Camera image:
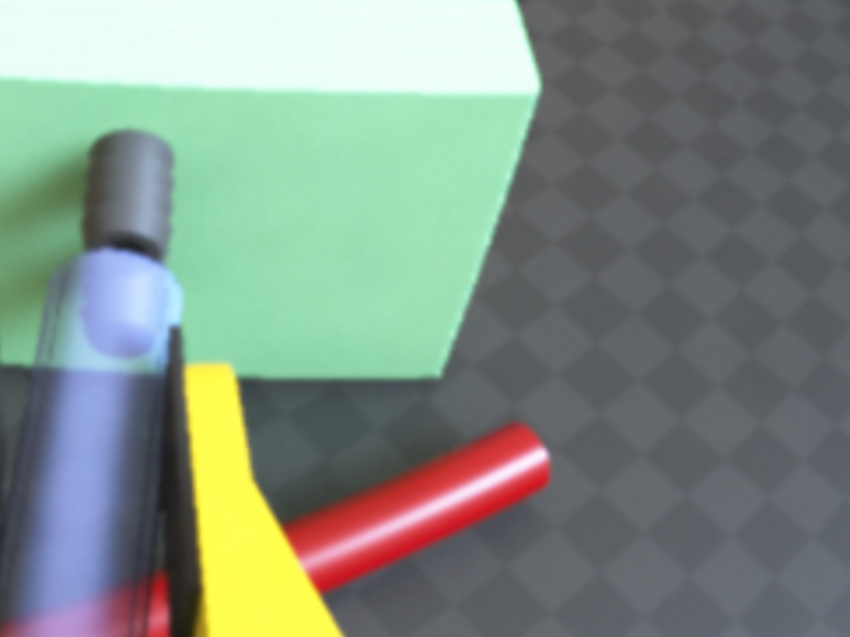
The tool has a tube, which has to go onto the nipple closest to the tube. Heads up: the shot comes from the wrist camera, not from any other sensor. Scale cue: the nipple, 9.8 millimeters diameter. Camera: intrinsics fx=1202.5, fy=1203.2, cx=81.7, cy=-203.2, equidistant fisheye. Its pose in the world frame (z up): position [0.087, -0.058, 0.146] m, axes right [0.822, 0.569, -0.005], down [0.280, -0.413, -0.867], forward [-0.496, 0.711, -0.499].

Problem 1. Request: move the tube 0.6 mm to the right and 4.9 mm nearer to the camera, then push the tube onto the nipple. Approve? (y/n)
No. That move goes the wrong way. Tilt the tube's rear end 2° to the right, pivoting on its leading end. Move the tube 0.6 mm to the right and 4.9 mm further from the camera. Then slide it straight on.

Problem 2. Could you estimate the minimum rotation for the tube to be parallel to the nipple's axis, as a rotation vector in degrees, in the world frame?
[1, 1, 2]

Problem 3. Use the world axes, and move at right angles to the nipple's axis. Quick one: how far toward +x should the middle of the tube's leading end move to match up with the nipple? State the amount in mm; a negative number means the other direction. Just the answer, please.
0.4

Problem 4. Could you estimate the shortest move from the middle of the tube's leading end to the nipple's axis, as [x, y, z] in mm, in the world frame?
[0.4, 0.2, -4.9]

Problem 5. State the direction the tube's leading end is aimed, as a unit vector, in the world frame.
[-0.46, 0.89, -0.03]

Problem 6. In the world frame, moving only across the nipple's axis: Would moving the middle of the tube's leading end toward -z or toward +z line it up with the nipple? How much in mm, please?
-z, 4.9 mm
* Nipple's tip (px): (123, 254)
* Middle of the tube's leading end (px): (114, 290)
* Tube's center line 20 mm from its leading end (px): (89, 467)
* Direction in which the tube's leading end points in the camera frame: [0.12, -0.47, 0.87]
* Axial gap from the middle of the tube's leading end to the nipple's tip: 8.5 mm
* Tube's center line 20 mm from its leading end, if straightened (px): (98, 470)
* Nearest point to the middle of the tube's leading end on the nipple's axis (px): (118, 319)
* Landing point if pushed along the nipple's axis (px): (120, 224)
